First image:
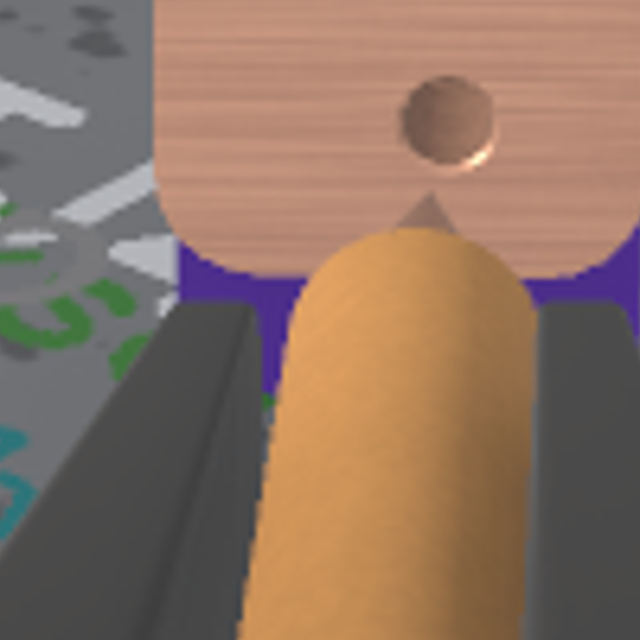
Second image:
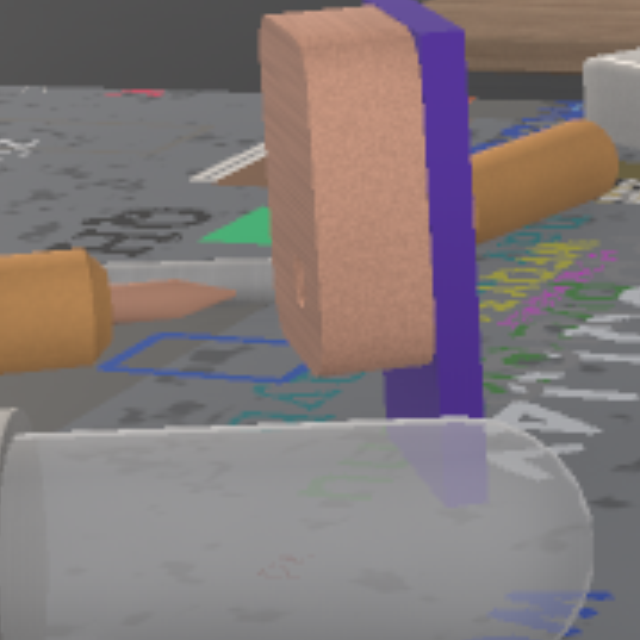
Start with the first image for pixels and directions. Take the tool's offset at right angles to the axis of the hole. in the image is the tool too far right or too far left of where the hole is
too far left
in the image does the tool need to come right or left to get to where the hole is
right
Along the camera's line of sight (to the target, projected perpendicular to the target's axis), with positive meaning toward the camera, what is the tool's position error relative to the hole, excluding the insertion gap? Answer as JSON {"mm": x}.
{"mm": -0.8}
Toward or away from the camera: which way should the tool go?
Toward the camera
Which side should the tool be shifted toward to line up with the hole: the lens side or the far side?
the lens side
